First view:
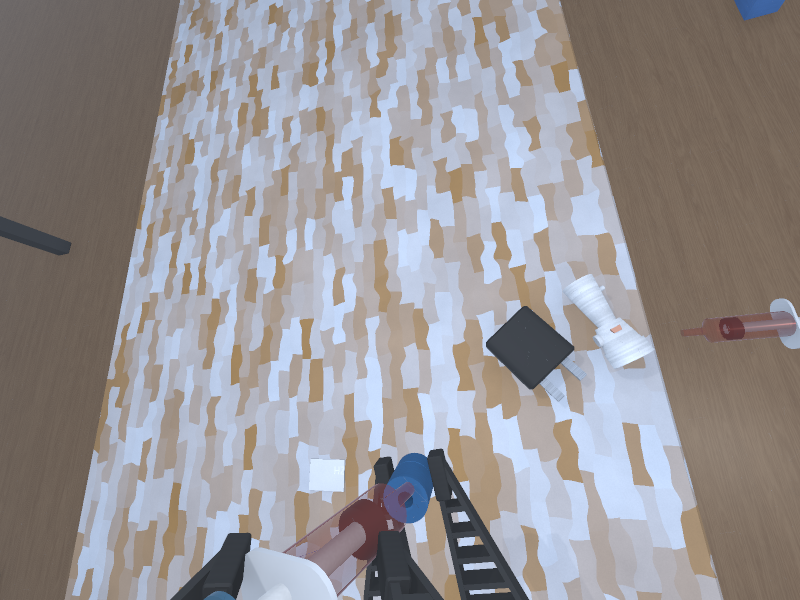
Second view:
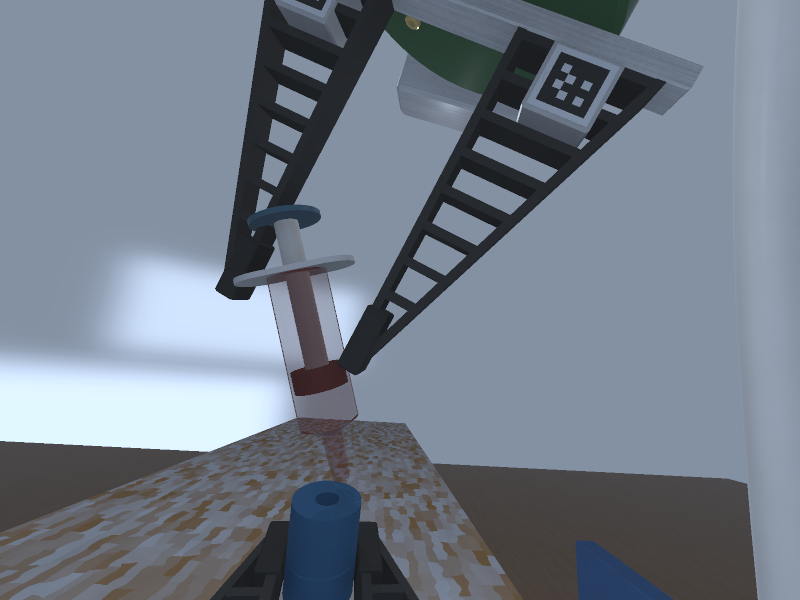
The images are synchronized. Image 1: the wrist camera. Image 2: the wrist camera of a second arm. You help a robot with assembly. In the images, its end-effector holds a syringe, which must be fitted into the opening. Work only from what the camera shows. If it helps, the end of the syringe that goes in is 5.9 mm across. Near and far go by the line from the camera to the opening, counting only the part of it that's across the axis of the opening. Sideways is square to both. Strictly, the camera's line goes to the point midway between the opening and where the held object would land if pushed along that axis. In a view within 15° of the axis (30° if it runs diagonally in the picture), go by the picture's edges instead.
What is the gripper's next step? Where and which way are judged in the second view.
Tilt the syringe's tail end 18° right and 4° toward the camera, pivoting on its leading end. Move the syringe 3 mm left and 5 mm toward the camera. Then slide it straight in.
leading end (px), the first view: (409, 488)
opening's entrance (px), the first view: (405, 499)
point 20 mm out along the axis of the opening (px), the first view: (393, 531)
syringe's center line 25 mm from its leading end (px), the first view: (370, 522)
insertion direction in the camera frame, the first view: [0.22, 0.03, 0.97]
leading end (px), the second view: (341, 477)
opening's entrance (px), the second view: (327, 498)
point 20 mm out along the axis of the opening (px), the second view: (335, 423)
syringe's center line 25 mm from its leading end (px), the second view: (322, 390)
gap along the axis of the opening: 3 mm
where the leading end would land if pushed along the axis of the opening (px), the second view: (340, 487)
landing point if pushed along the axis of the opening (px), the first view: (410, 484)
